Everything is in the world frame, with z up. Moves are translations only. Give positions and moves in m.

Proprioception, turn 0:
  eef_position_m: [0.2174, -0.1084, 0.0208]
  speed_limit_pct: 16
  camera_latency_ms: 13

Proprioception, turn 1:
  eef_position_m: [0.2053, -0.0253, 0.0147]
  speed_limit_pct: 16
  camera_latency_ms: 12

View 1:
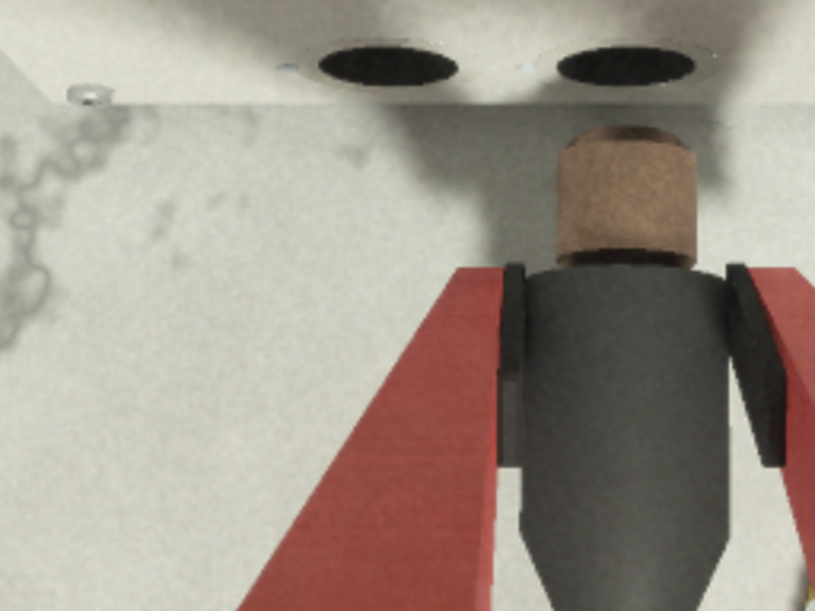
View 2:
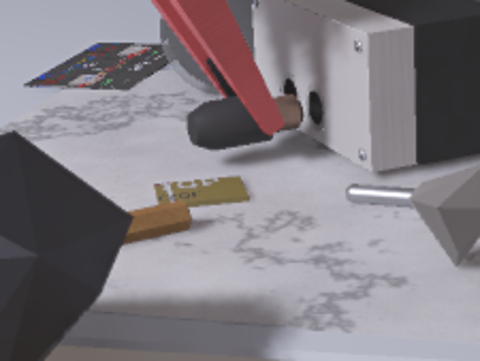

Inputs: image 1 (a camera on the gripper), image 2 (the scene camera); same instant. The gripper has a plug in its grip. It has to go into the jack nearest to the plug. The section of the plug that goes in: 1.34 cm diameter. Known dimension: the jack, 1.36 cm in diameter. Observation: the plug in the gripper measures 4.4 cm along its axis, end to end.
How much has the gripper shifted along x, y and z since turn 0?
[-0.0121, 0.0831, -0.0061]
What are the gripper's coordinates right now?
[0.2053, -0.0253, 0.0147]
